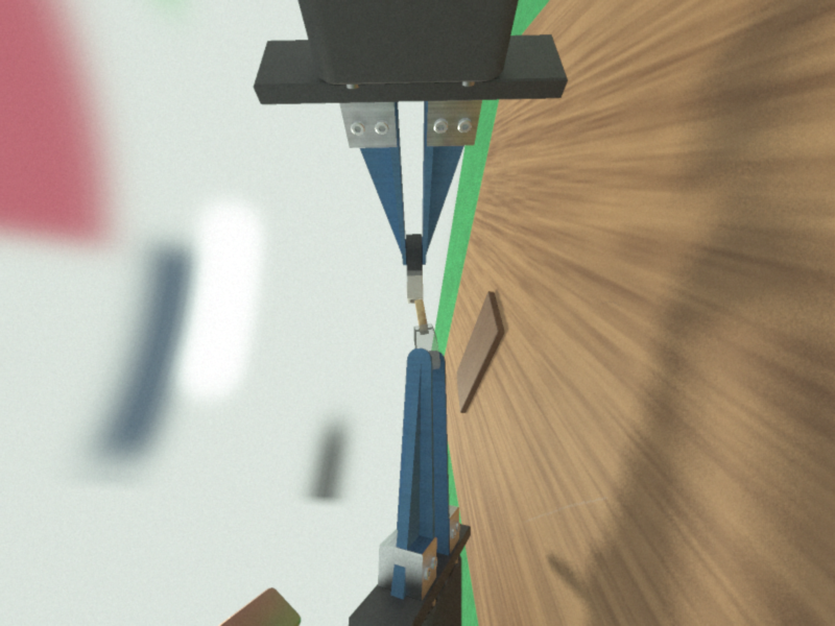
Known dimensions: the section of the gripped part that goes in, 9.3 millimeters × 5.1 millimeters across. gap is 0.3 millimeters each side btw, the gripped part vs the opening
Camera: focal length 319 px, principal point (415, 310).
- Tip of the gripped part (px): (419, 301)
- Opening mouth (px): (415, 301)
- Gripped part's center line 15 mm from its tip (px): (423, 326)
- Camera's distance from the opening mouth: 19.2 cm
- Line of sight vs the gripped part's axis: 71°
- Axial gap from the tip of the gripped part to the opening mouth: 1.8 mm
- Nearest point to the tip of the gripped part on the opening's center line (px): (415, 304)
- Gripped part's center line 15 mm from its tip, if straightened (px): (419, 327)
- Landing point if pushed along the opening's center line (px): (419, 298)
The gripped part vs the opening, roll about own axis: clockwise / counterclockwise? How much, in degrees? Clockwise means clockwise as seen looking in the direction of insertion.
Hard to tell from this view: somewhere between 22° clockwise and 9° counterclockwise. A closer look or another angle would help.
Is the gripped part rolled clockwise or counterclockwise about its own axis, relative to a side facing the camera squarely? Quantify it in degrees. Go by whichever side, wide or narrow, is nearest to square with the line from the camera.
Can't tell exactly from this view: somewhere between 10° clockwise and 21° counterclockwise. I'd look again from closer, or from another side.
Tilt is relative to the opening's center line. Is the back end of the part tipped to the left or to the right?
right
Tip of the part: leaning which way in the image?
Left
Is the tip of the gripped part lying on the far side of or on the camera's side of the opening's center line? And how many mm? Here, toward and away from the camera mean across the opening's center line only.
Unclear from this view: probably between 9.0 mm to the camera's side and 3.0 mm to the far side. A closer look or another angle would help.
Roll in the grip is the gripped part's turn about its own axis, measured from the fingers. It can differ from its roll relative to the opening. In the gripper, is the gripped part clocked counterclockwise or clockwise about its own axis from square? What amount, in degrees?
Unclear from this view: somewhere between 33° clockwise and 1° clockwise. I'd look again from closer, or from another side.
